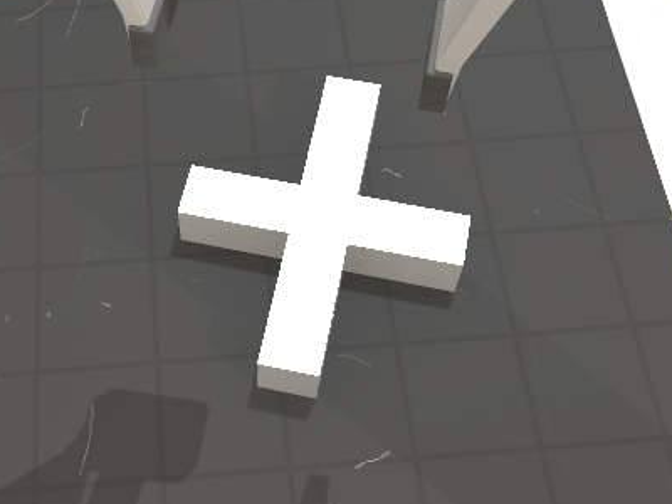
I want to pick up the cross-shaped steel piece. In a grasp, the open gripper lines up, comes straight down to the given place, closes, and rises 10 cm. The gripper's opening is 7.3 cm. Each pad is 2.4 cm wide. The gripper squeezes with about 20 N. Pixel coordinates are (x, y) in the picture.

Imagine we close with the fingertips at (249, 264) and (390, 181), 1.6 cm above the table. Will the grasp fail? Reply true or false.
false
